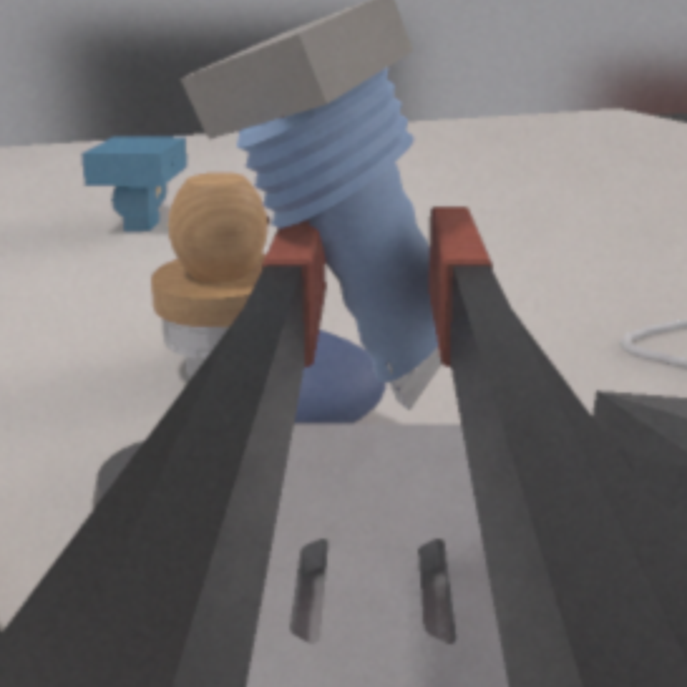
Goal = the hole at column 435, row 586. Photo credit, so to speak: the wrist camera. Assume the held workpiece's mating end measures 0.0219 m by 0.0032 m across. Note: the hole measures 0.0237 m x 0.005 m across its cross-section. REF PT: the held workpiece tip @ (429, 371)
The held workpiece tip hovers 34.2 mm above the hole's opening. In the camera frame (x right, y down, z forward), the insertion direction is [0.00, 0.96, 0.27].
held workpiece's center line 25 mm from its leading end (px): (375, 242)
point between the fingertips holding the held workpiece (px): (377, 250)
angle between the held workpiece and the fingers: 89.0 degrees
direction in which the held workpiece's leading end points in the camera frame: [0.36, 0.89, 0.27]
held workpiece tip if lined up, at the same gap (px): (440, 405)
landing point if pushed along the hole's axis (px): (426, 541)
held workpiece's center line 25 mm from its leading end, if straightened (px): (432, 231)

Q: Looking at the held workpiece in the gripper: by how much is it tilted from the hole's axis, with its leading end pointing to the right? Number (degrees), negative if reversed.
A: +21.2

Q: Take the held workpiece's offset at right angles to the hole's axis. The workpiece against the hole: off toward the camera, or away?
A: away

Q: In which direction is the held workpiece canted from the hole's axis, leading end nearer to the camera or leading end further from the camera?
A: further

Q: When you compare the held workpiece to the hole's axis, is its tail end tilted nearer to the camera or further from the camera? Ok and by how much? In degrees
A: 2.9 degrees nearer

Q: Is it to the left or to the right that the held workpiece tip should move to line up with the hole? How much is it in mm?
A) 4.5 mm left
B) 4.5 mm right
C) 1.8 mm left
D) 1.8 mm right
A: D

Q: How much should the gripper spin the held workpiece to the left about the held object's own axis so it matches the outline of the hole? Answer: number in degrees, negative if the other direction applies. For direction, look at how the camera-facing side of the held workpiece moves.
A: -30.2
